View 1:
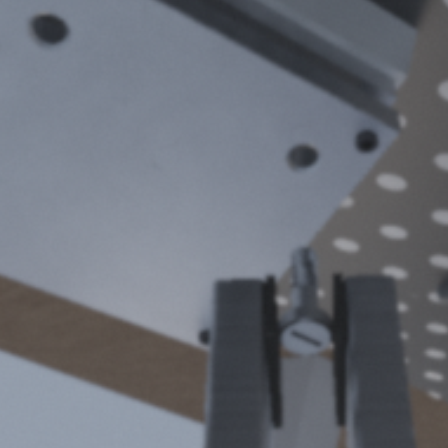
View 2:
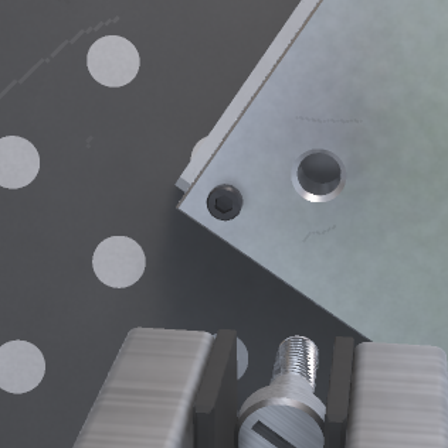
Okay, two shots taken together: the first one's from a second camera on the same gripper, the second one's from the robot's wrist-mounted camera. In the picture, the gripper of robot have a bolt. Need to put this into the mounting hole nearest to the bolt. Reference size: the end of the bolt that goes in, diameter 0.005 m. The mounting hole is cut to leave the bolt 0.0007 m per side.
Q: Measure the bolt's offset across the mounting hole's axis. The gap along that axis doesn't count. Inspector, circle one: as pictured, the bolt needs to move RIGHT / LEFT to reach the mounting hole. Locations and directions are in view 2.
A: Left

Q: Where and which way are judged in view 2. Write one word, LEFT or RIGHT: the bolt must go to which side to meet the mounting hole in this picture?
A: LEFT

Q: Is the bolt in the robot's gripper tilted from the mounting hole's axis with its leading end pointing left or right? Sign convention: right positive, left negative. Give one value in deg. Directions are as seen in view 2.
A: -1

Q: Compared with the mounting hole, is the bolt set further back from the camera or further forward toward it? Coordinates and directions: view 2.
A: Further back

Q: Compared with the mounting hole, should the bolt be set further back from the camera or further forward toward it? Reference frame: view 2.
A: Further forward
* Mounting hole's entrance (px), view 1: (304, 158)
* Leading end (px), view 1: (303, 254)
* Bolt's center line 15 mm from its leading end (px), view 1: (305, 313)
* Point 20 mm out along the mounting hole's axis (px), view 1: (306, 220)
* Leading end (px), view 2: (298, 354)
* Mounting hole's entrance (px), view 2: (318, 175)
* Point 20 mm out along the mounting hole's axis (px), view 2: (307, 216)
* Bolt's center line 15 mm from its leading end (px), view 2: (286, 415)
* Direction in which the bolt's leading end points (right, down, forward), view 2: [0.10, -0.35, 0.93]
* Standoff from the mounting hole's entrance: 40.4 mm
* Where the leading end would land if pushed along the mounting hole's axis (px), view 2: (322, 241)
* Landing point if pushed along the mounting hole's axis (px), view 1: (298, 120)

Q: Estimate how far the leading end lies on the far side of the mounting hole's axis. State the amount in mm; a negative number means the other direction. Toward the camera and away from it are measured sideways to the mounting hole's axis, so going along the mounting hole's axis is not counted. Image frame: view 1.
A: -10.1

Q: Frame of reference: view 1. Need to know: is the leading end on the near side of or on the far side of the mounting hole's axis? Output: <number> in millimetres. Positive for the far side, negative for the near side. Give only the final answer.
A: -10.1
